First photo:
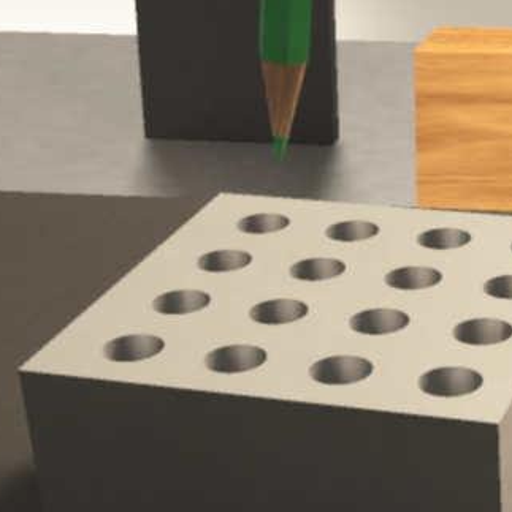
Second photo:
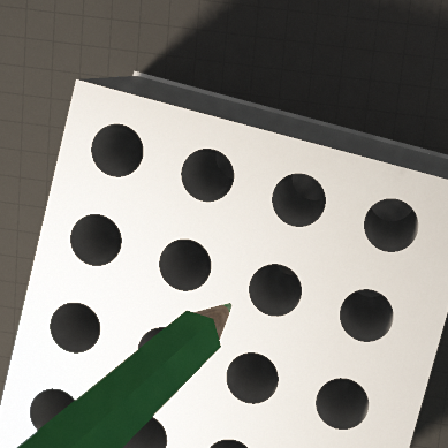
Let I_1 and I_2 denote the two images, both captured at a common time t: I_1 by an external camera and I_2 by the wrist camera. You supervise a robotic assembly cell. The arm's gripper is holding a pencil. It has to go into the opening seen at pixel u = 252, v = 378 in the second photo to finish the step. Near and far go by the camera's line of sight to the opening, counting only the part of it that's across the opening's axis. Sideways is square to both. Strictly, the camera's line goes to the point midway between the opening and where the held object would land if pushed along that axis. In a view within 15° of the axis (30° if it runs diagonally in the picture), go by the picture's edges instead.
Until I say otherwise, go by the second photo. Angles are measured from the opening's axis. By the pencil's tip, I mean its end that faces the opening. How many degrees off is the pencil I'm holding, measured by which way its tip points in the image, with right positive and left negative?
6°

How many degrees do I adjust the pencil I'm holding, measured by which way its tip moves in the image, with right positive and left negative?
-6°

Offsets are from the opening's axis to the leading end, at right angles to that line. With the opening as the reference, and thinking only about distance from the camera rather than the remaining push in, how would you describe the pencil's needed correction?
Further from the camera

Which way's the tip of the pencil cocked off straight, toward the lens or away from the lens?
Toward

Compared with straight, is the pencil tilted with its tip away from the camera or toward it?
It's tilted with its tip toward the camera.

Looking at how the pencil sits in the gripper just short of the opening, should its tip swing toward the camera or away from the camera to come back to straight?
Its tip should swing 4° away from the camera.
